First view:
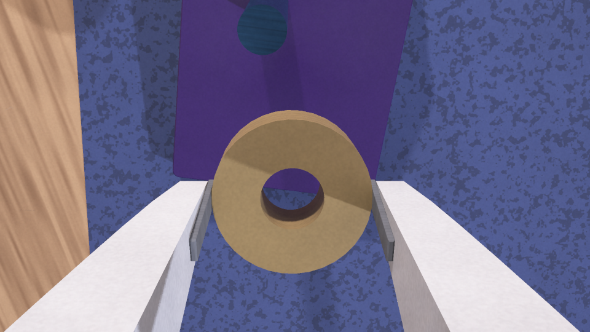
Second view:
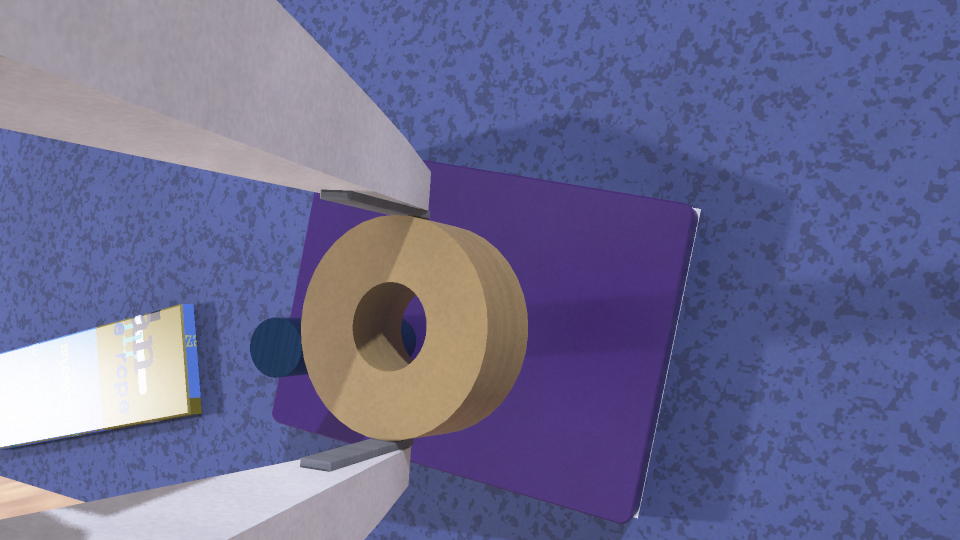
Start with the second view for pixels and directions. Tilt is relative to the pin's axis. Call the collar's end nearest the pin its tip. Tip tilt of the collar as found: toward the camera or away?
As found, the tip is tilted 9° toward the camera.
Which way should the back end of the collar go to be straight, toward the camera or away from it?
Toward the camera, by 9°.
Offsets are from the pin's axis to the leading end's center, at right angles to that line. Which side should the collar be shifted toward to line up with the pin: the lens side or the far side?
the far side
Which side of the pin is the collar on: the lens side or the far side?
the lens side
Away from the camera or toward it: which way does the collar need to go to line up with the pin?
away
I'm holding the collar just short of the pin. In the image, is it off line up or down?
up
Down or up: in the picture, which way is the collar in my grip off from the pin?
up
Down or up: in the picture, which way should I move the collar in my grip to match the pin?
down
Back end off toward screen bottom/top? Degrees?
Toward screen top, 3°
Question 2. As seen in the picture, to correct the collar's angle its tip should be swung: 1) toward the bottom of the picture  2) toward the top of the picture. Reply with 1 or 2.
2
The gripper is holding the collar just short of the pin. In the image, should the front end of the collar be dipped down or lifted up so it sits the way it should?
up
